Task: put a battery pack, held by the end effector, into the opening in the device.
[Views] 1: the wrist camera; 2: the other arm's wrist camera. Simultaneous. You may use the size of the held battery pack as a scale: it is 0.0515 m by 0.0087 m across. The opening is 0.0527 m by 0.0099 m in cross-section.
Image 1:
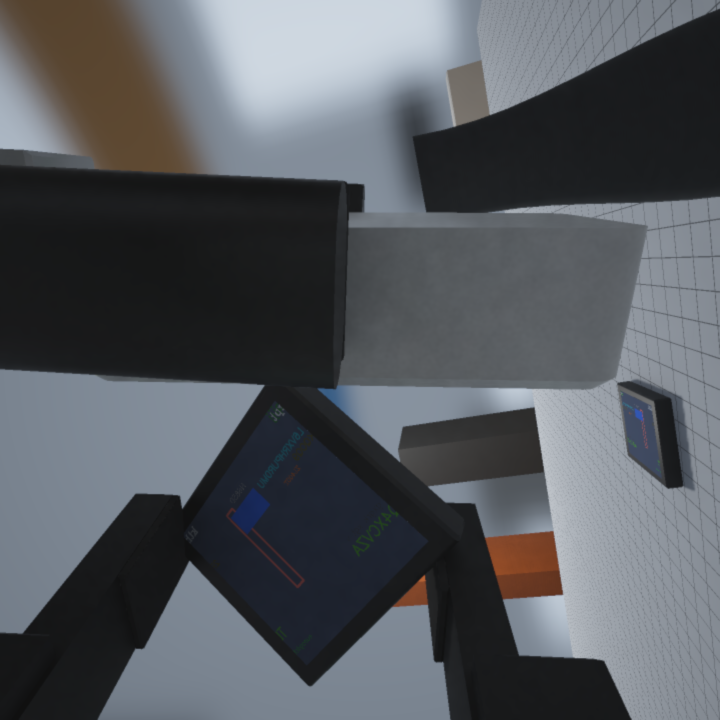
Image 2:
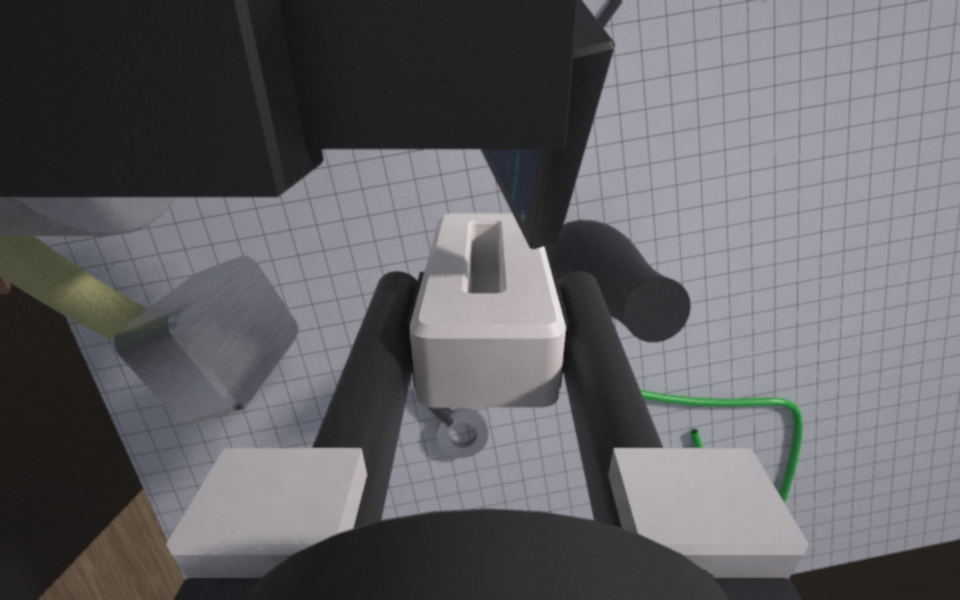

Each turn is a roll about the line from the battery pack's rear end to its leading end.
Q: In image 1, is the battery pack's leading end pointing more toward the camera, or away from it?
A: toward
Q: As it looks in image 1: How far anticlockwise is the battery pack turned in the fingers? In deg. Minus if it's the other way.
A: -22
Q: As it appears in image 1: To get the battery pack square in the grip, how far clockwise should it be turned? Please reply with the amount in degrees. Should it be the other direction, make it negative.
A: -22
